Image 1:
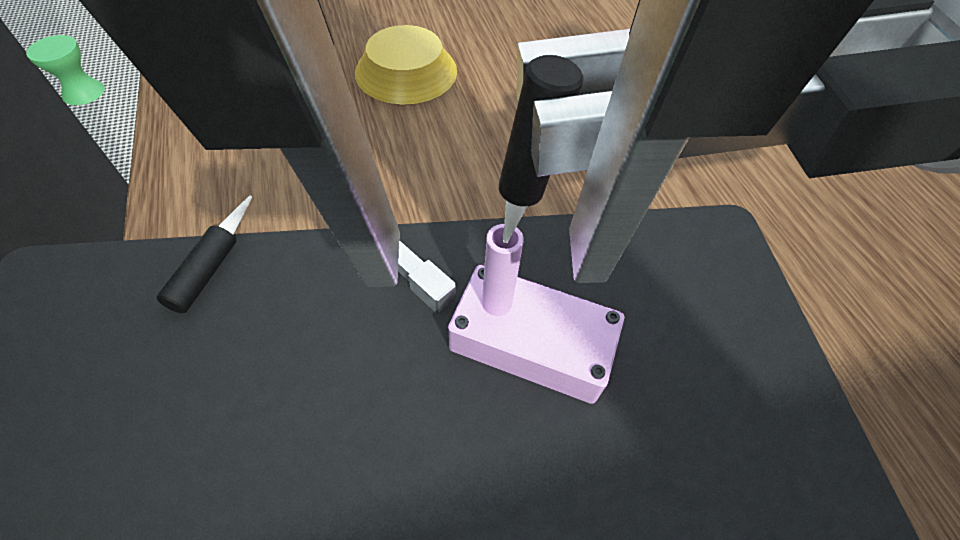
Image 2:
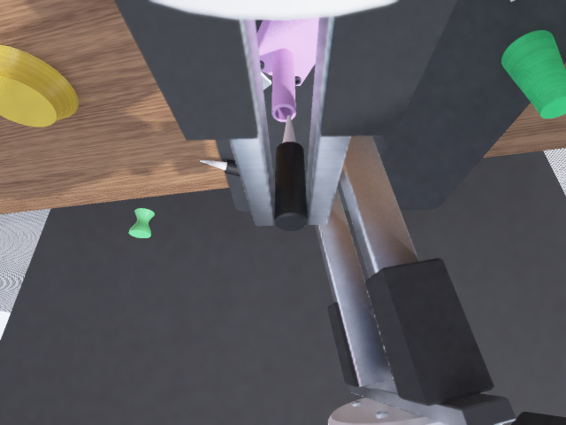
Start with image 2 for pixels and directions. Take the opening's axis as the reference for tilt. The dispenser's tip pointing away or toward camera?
away

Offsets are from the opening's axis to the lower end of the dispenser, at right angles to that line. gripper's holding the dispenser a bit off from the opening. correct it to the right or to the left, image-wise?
to the left
